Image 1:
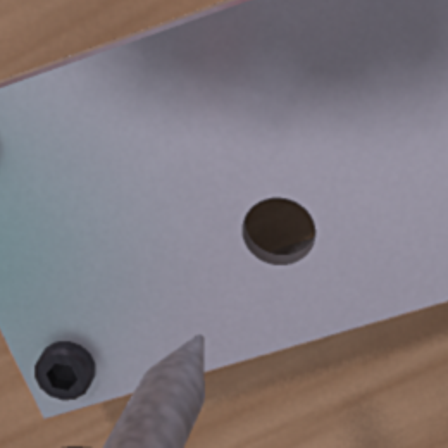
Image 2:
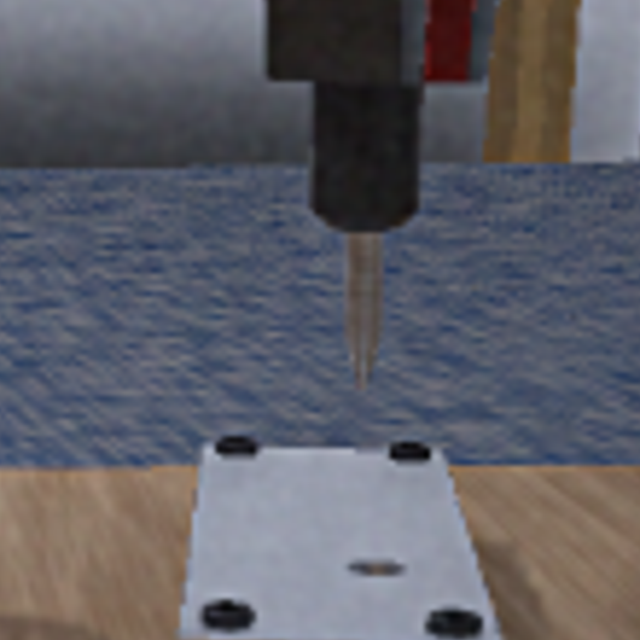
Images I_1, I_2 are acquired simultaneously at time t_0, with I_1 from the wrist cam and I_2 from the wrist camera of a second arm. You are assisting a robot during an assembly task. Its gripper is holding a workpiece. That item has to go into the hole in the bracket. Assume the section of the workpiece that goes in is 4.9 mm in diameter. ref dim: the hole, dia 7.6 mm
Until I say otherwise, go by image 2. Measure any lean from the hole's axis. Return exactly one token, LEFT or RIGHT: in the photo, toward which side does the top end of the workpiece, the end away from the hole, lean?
LEFT
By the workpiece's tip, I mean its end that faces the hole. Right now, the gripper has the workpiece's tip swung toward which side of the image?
Right
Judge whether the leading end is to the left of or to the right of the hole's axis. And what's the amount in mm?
left, 3.0 mm
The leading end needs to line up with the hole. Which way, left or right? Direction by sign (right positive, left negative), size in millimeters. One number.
3.0
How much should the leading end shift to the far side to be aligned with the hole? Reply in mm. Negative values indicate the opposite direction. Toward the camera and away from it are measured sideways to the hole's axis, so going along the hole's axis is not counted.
3.1
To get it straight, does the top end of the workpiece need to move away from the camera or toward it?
Away
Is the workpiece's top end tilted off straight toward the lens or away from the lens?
Toward the lens, 5.2 degrees.
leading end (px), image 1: [199, 338]
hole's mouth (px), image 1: [278, 231]
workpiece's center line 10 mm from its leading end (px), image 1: [160, 414]
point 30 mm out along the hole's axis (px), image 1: [236, 415]
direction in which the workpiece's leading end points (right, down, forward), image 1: [0.17, -0.26, 0.95]
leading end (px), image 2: [362, 390]
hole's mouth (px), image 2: [377, 568]
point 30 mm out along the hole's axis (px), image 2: [390, 330]
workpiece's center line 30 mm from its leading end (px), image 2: [365, 143]
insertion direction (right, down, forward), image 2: [-0.01, 0.96, 0.28]
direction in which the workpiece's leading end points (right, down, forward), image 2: [0.04, 0.93, 0.36]
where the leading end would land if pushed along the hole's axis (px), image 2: [352, 573]
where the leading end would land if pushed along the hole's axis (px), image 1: [240, 213]
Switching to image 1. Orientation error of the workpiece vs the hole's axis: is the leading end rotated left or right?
right
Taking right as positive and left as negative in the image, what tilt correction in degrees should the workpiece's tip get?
-5.4°
